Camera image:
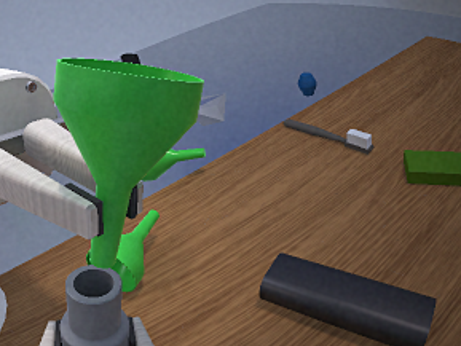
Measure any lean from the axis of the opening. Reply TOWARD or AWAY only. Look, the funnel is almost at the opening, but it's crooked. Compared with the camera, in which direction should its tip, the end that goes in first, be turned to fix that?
AWAY

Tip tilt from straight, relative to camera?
6° toward the camera.

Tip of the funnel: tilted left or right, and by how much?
Left by 8°

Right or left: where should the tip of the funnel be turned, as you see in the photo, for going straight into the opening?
right

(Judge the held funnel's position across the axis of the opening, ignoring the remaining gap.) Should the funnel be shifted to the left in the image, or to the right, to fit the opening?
It should be shifted to the left.

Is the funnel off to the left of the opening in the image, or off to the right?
It's off to the right.
